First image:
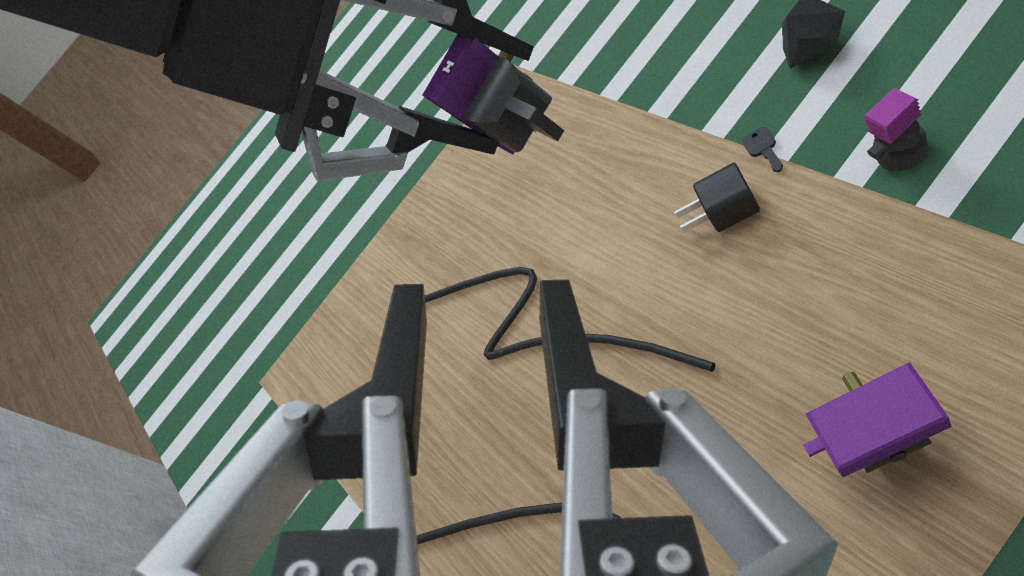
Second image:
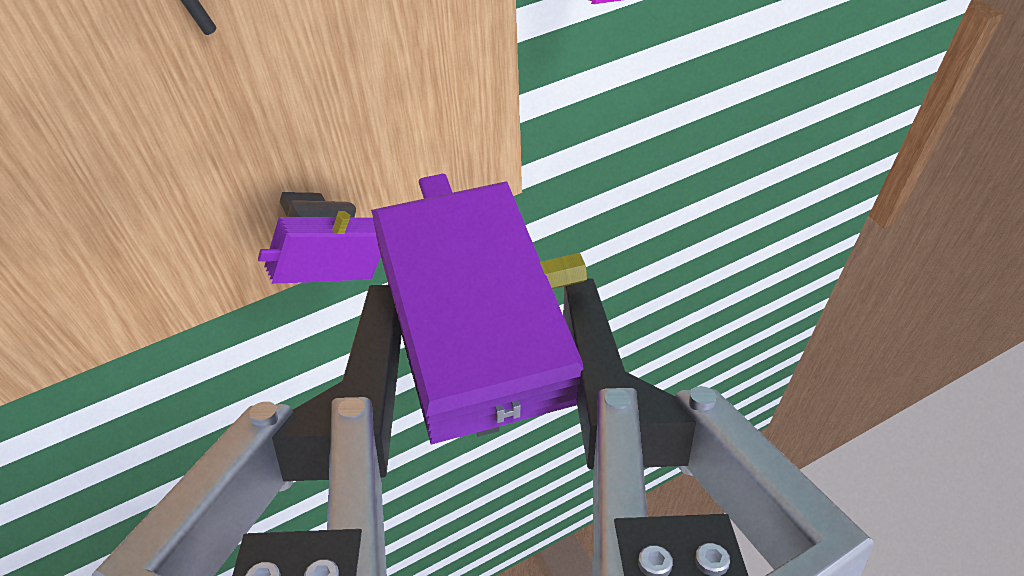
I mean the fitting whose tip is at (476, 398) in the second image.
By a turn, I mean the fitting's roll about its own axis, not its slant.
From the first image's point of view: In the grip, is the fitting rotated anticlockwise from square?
no
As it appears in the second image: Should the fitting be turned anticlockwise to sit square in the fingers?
no
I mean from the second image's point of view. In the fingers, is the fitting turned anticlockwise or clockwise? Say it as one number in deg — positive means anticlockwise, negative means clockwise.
14
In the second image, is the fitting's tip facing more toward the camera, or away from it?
away
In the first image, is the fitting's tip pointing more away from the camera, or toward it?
toward
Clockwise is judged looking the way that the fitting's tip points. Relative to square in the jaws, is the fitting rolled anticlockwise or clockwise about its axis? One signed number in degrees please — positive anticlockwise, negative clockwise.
14
